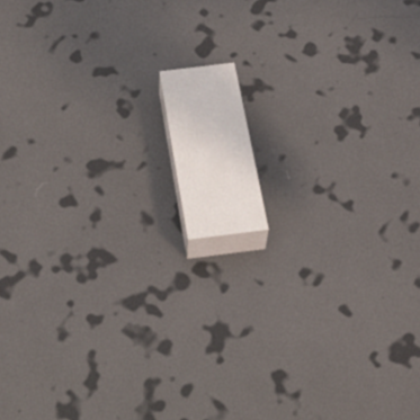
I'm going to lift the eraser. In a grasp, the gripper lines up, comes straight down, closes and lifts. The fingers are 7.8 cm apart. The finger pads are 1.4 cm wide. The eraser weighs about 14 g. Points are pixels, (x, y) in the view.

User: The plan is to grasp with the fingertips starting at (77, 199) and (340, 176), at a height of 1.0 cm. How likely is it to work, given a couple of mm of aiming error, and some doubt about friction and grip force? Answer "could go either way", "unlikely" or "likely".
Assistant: likely
